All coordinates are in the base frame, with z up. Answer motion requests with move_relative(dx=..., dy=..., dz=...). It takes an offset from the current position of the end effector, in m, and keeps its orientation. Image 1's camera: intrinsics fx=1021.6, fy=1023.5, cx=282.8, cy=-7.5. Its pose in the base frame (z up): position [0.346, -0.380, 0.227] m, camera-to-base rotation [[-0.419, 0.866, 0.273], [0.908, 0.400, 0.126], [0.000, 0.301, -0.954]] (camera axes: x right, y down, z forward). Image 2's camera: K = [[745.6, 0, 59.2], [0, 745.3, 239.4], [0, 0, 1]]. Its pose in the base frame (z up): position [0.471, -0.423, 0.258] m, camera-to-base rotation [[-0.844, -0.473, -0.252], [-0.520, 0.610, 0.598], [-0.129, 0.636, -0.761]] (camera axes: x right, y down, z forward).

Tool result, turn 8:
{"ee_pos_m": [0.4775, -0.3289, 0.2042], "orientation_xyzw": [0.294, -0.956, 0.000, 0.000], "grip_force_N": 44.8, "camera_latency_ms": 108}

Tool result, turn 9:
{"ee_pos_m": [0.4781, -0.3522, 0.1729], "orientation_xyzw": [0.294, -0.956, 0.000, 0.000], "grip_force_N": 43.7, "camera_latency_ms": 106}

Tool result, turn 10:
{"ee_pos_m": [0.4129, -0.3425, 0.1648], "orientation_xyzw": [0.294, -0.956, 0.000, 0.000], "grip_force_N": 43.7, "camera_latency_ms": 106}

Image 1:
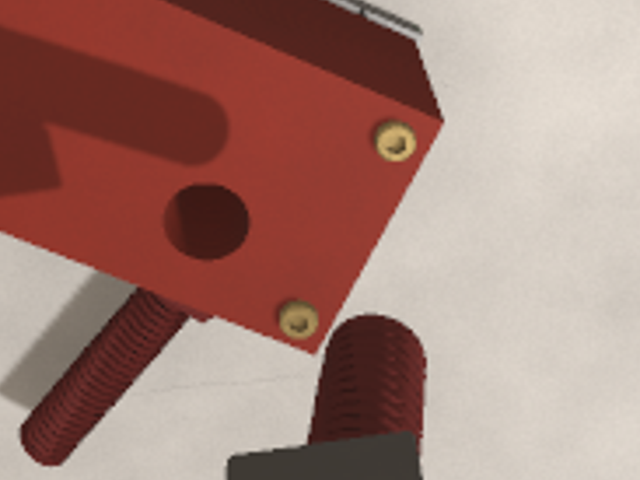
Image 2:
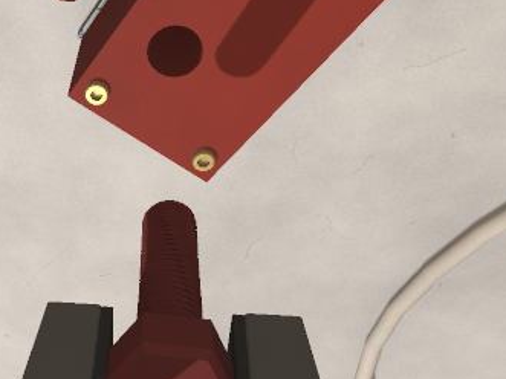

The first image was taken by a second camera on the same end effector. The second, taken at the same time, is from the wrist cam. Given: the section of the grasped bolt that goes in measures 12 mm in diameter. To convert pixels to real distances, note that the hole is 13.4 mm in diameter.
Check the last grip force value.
43.7 N
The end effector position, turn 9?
[0.4781, -0.3522, 0.1729]
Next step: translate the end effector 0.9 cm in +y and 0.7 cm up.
move_relative(dx=0.0000, dy=0.0090, dz=0.0070)
